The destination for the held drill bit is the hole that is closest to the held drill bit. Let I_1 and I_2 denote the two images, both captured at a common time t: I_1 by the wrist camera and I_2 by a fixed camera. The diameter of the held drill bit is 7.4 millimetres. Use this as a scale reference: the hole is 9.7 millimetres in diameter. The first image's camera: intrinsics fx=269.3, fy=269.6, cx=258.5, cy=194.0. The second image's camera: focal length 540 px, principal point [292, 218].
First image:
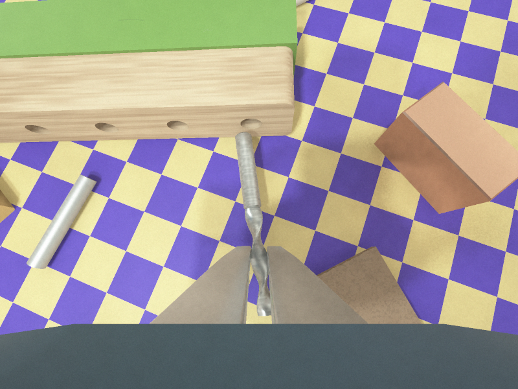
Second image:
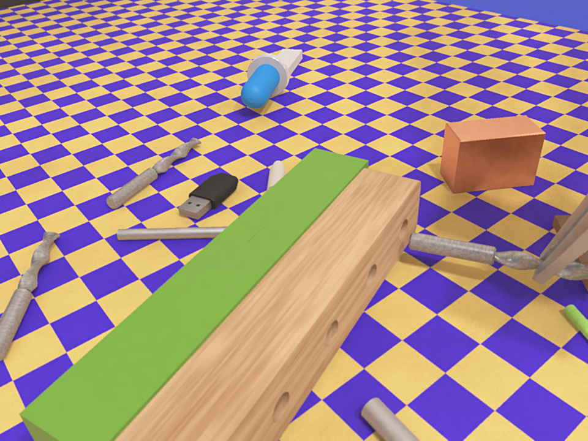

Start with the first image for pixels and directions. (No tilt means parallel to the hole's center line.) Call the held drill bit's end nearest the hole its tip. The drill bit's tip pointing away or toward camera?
away
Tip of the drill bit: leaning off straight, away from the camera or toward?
Away
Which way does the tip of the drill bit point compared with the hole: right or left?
Left
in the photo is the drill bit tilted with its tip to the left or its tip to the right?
left
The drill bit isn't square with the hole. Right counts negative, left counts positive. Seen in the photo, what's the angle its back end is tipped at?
-8°
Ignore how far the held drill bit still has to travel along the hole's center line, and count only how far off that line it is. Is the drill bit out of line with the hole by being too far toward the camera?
No
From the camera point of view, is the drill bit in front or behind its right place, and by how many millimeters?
Behind, 2.1 mm
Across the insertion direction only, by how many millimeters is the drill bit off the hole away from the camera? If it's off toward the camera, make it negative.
+2.1 mm
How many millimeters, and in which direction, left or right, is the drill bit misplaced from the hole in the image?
3.6 mm, left
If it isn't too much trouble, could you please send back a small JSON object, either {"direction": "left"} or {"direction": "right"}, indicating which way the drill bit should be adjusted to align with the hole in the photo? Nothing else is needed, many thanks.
{"direction": "right"}
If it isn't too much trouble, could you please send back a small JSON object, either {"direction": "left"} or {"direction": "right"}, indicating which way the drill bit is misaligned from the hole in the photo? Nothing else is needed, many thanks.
{"direction": "left"}
